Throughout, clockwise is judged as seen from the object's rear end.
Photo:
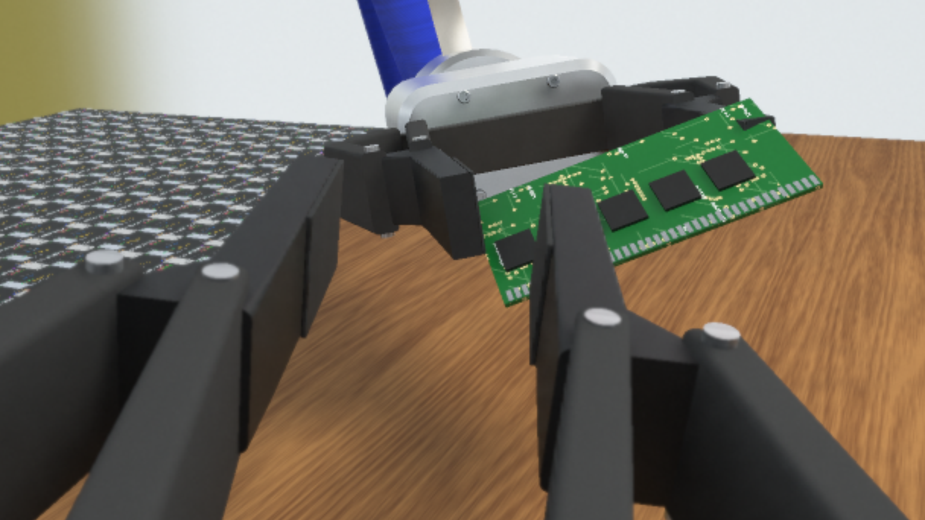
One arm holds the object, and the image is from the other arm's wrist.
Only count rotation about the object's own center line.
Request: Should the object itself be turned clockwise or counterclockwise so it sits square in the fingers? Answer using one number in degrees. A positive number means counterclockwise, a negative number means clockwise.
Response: 13
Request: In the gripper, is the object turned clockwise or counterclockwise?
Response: Clockwise
